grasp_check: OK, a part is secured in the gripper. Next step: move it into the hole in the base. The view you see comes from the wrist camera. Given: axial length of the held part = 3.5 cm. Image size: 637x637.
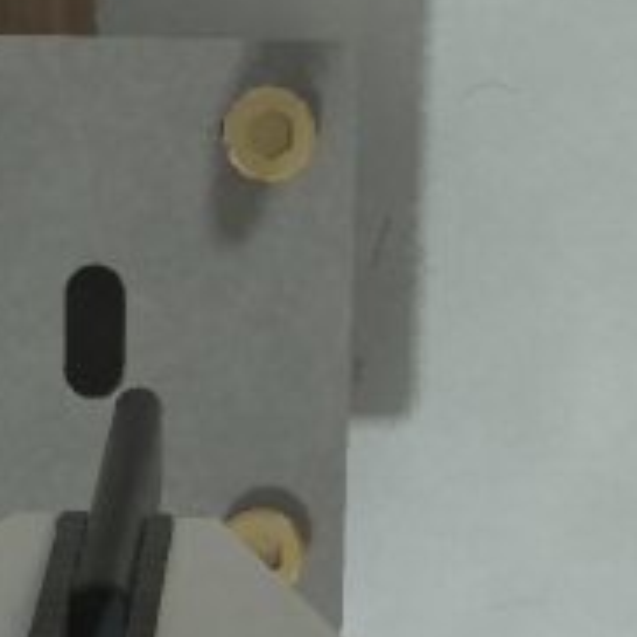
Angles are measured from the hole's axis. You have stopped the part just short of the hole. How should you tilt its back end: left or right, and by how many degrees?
Right, 7.6°

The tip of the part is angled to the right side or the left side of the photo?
It is angled to the right side.

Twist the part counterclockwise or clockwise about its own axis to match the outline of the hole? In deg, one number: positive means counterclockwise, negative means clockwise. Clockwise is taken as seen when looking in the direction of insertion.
0.0

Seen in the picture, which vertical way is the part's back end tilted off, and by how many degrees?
Down, 6.7°

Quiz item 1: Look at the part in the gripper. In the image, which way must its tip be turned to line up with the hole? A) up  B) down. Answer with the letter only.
B

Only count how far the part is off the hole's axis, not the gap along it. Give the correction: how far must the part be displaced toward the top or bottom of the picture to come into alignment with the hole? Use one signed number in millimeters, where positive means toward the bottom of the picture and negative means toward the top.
-4.9 mm
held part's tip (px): (138, 449)
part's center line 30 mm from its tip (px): (105, 623)
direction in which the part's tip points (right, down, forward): [0.02, -0.33, 0.94]

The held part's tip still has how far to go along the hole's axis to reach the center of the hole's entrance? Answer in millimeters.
Unclear from nearly end-on: about 11 to 29 mm. A look from the side would settle it.
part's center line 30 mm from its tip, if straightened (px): (193, 547)
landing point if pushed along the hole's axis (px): (118, 413)
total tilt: 10.1 deg
